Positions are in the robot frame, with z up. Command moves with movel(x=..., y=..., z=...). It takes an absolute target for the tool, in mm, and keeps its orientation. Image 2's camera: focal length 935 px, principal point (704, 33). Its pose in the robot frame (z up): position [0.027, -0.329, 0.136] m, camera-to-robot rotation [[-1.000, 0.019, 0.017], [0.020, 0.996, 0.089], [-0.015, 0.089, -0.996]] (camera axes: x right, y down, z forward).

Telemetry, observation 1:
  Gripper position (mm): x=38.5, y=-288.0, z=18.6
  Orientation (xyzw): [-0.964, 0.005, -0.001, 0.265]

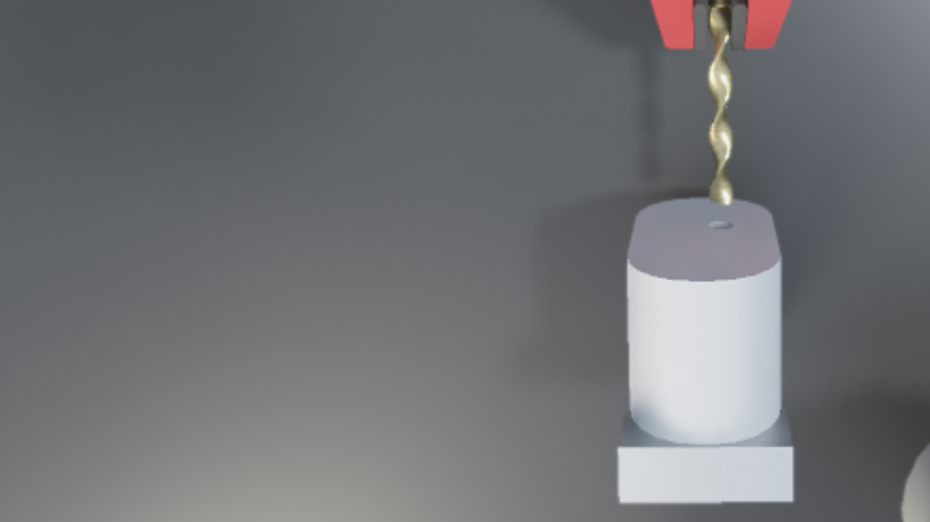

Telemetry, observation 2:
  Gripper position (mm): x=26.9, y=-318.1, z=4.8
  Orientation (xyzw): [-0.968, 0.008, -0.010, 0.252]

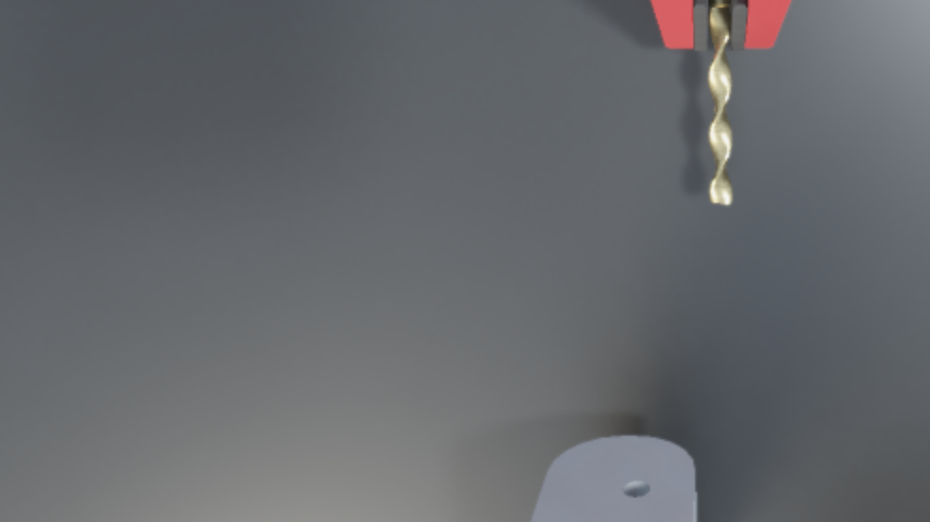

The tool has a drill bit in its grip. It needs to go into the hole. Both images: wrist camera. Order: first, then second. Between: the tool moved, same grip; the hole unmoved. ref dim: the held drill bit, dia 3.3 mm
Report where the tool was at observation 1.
x=38.5, y=-288.0, z=18.6

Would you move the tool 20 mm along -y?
movel(x=26.9, y=-338.1, z=4.8)
